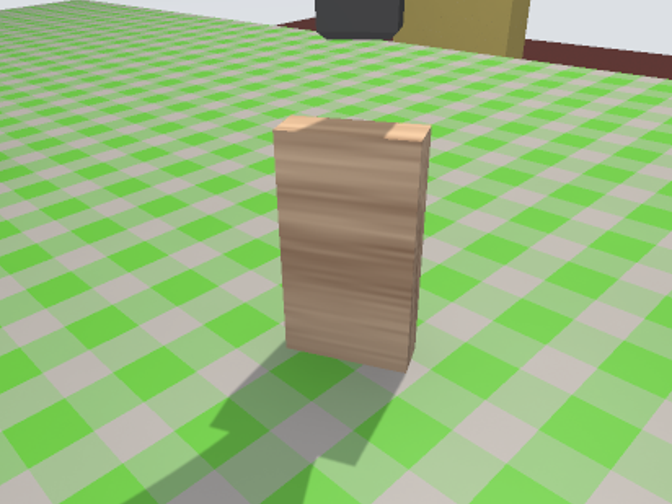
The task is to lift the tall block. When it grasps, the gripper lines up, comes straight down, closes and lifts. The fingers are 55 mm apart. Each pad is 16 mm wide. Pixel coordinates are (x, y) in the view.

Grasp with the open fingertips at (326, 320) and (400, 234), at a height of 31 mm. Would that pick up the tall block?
Yes.
